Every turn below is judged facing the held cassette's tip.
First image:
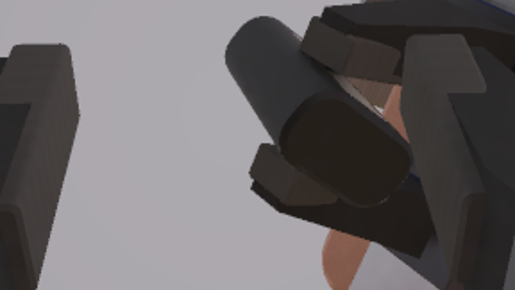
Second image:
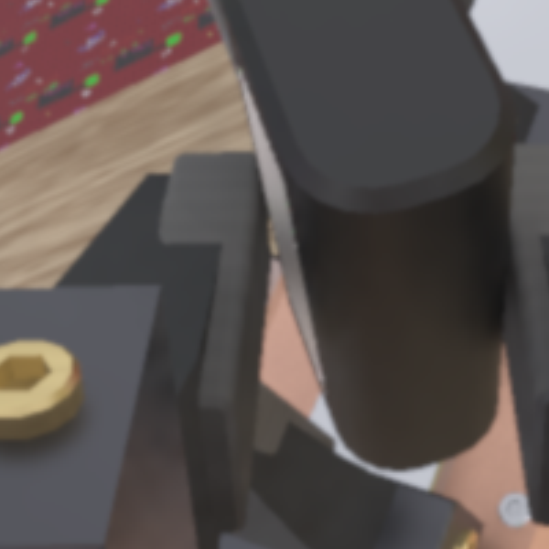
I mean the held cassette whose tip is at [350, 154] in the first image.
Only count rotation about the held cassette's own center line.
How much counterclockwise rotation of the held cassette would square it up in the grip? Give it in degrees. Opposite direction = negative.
18
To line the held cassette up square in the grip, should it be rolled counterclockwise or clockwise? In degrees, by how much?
18° counterclockwise
